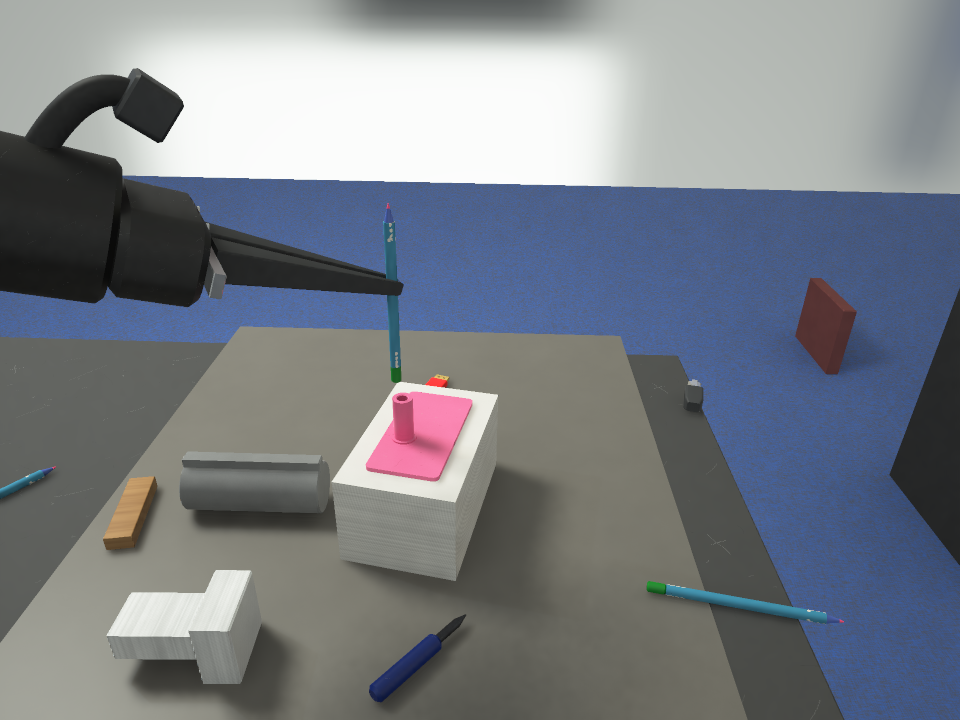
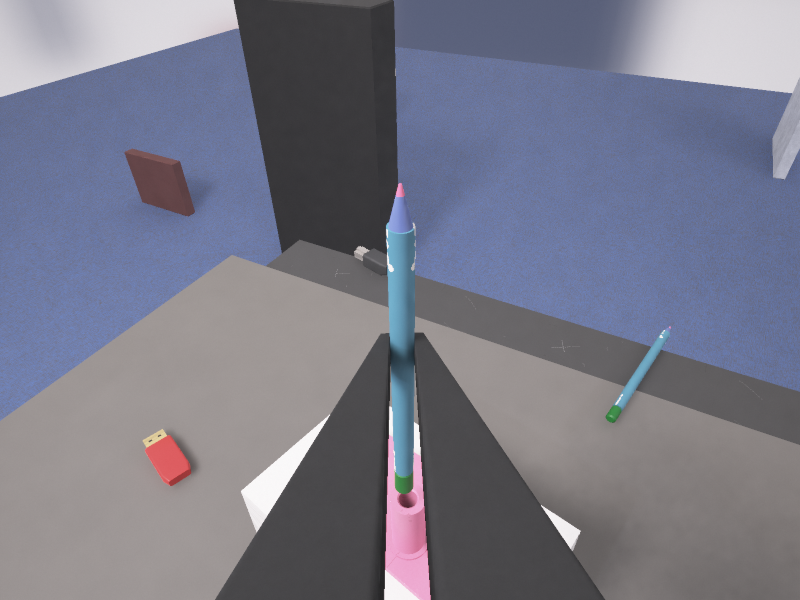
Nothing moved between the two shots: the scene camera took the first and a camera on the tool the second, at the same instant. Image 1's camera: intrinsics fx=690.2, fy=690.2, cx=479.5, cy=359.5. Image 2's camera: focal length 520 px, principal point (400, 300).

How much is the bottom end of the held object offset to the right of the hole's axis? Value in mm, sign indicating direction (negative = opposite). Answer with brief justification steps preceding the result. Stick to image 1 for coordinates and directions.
Leading end at (396, 381), hole at (402, 397)
Gap along the axis ≈ 13.4 mm
Pushed straight in, it lands at (397, 397)
Its miss has a component of 5.1 px left
Scale that way ≈ 1.45 px/mm
Offset = 5.1 / 1.45 = 3.5 mm
=> -3.5

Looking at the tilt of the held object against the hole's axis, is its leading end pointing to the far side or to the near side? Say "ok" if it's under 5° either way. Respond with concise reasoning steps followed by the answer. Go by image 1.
Leading end at (396, 381)
50 mm back along its center line: (393, 315)
If it were straight, that would be at (393, 314)
The difference has a component of 0.1 px to the near side
At about 0.65 px/mm, that's 0.1 / 0.65 = 0.2 mm
Its back end leans asin(0.2 / 50) = 0° that way
=> ok
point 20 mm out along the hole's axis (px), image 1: (401, 372)
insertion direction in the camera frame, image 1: [-0.01, 0.88, 0.48]
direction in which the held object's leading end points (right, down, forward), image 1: [-0.02, 0.87, 0.49]
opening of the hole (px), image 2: (408, 498)
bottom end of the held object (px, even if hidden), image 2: (404, 486)
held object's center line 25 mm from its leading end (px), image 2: (403, 446)
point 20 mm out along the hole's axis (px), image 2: (407, 469)
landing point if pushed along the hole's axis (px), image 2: (404, 505)

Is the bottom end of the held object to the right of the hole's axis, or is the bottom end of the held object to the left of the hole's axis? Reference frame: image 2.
left

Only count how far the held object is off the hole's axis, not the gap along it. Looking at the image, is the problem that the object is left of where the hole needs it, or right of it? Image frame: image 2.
It's left of it.

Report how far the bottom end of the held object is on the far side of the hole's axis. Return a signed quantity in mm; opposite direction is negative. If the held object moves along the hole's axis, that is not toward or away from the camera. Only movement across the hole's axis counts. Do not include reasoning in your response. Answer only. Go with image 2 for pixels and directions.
-3.2

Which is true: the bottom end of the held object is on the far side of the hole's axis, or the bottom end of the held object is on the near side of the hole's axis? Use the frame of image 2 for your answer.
near side
